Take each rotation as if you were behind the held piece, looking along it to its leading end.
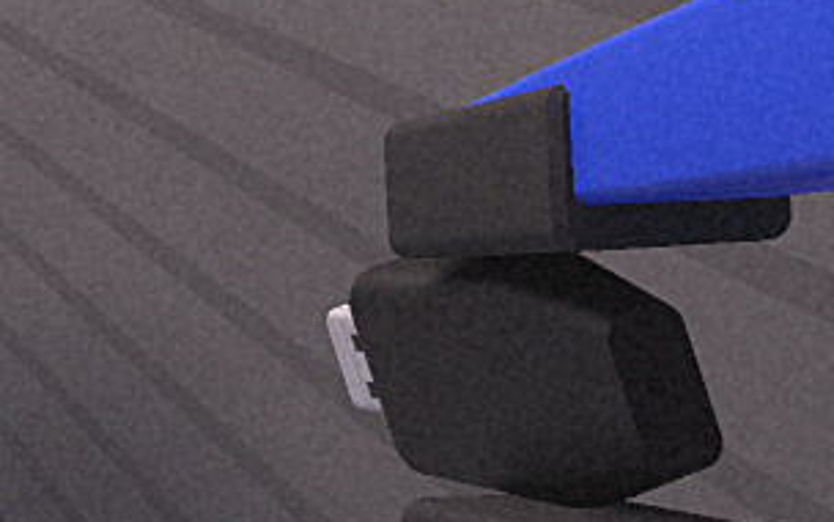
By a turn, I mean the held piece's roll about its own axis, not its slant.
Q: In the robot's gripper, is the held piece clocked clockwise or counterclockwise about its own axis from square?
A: Counterclockwise

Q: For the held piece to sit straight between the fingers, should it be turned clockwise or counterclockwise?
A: Clockwise
